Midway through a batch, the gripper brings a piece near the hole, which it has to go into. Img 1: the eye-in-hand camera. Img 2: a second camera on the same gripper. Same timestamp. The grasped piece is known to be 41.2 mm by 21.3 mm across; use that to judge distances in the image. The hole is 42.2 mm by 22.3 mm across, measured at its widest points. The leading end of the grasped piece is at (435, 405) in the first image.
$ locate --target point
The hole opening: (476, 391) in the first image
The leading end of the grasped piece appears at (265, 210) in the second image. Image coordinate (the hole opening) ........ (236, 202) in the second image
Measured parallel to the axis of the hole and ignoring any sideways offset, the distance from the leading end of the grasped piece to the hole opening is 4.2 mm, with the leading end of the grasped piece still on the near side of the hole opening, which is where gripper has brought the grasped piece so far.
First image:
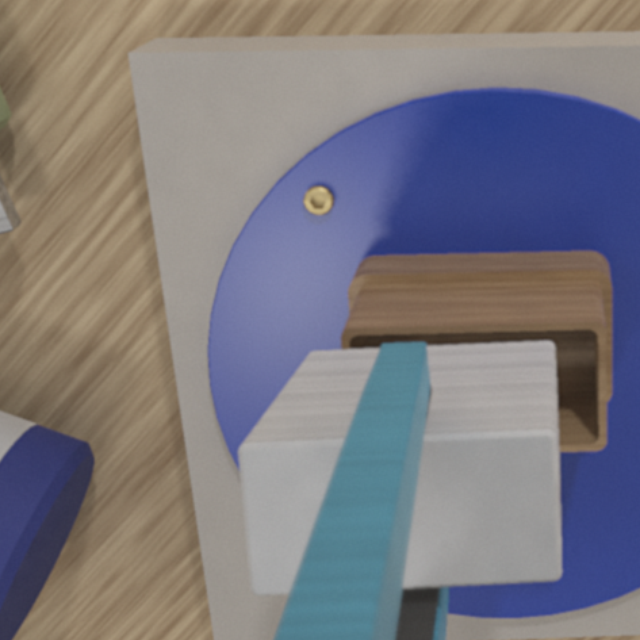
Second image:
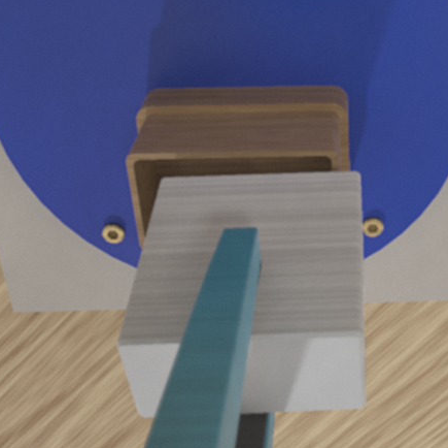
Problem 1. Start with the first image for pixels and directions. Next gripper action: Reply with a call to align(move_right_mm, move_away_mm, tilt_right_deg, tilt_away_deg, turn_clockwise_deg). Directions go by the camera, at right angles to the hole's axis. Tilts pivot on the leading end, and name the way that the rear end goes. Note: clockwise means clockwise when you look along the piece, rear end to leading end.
align(6.5, -1.6, 2, 9, 1)
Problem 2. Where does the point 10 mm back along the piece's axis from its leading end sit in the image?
(429, 426)
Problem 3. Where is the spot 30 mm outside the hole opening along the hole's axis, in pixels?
(464, 487)
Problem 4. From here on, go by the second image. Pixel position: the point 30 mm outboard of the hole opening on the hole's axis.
(217, 288)
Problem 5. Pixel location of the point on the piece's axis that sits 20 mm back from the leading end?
(257, 280)
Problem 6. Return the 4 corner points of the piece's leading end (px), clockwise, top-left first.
(164, 178), (357, 171), (360, 241), (179, 247)
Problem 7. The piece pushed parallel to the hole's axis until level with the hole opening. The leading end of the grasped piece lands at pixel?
(267, 200)
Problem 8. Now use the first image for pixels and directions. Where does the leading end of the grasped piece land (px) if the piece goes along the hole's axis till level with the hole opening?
(437, 393)
